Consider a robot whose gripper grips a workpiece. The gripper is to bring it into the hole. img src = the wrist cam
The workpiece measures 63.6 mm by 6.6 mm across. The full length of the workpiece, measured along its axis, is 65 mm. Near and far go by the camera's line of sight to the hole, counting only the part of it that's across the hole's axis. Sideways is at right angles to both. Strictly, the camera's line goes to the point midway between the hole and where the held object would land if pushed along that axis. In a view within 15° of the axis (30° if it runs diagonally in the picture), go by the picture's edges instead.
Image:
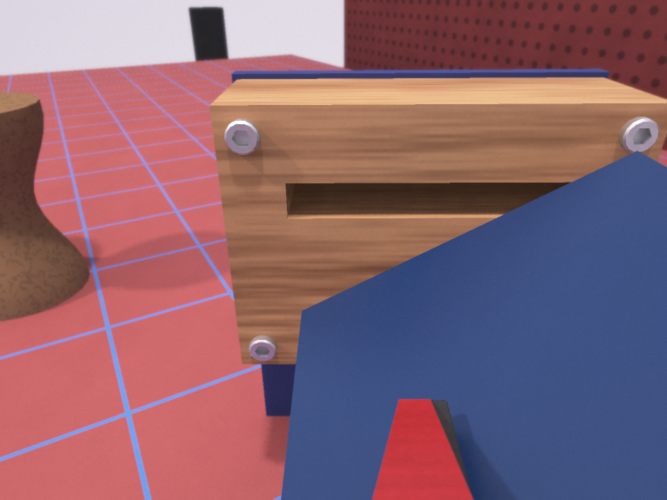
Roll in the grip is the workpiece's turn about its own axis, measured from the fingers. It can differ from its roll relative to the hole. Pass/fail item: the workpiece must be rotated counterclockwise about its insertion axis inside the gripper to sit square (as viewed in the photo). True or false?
False
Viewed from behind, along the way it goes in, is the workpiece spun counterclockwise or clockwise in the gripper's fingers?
counterclockwise
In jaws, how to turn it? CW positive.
+30°
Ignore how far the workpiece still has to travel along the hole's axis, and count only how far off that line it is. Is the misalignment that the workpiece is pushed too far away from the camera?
Yes
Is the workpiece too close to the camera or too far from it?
Too far
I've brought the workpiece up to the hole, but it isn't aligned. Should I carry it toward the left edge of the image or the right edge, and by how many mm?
The right edge, 2 mm
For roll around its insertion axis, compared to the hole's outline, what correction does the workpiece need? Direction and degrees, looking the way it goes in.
Clockwise 30°
